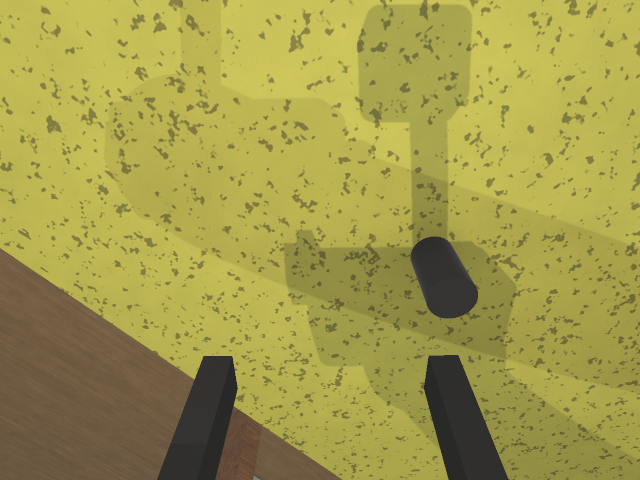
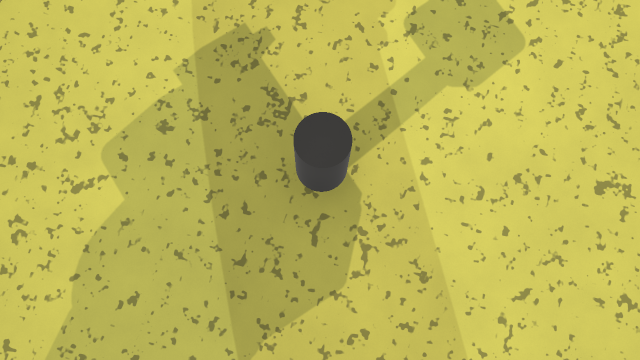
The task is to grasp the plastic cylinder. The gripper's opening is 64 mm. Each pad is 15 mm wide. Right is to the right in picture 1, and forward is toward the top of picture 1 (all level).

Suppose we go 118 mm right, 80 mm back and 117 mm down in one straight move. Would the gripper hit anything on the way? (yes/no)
no
